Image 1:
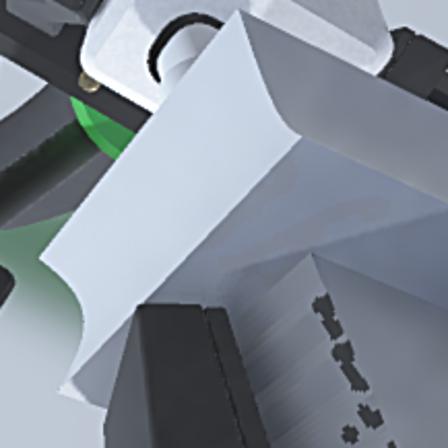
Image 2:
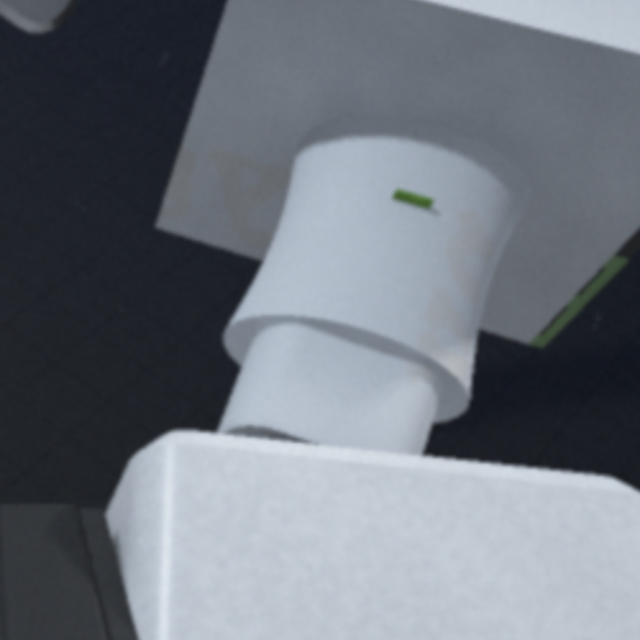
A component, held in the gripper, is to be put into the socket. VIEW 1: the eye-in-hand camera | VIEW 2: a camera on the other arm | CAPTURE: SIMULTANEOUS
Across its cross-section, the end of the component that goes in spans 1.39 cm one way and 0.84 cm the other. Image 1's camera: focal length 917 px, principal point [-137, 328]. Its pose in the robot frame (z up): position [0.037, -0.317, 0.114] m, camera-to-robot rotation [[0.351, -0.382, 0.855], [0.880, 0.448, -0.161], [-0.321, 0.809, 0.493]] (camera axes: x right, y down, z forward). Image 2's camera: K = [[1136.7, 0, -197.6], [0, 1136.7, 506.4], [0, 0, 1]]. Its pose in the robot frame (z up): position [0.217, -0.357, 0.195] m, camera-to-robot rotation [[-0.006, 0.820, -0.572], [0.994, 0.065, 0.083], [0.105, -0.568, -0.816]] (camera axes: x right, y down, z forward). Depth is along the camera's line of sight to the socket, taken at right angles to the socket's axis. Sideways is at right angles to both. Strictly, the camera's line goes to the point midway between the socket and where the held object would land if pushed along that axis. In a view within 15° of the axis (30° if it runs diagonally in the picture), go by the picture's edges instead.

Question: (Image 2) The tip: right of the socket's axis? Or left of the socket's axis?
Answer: left

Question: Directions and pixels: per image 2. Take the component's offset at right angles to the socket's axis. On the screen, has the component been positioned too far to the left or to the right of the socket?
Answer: It has been positioned too far to the left.

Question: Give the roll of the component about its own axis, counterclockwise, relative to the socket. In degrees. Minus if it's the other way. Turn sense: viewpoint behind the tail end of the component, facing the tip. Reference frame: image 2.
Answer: -1

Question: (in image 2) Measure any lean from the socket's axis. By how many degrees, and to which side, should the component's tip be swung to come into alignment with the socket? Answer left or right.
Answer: 16 degrees, right

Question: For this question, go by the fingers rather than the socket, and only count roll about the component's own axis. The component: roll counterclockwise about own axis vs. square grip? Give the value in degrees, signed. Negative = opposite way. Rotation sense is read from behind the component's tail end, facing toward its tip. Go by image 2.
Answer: -25

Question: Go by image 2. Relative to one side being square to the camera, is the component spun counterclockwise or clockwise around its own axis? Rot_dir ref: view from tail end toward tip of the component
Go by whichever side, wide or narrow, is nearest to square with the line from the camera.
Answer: counterclockwise

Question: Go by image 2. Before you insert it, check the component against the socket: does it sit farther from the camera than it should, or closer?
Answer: Farther

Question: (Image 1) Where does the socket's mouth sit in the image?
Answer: [211, 67]

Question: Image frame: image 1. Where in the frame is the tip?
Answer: [211, 62]

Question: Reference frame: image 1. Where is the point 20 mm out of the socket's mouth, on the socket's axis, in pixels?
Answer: [209, 134]

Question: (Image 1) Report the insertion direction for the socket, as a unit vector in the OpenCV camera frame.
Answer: [0.29, -0.60, 0.74]

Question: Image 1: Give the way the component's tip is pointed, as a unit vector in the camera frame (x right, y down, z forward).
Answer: [0.04, -0.72, 0.69]

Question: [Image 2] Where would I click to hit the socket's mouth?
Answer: [329, 498]

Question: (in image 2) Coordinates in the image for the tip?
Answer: [307, 470]

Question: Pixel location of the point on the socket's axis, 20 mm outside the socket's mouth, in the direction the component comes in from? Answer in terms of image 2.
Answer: [324, 272]

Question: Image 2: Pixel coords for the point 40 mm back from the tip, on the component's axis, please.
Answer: [438, 87]

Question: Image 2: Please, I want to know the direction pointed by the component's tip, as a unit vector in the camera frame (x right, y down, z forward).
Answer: [-0.43, 0.84, -0.32]

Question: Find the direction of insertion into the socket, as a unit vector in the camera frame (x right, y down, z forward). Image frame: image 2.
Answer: [-0.16, 0.91, -0.38]

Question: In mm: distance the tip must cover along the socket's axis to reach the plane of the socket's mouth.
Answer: 2.9 mm

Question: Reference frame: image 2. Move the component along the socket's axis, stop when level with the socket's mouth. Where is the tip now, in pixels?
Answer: [308, 504]

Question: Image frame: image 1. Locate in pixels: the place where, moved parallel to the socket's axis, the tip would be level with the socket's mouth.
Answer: [211, 54]
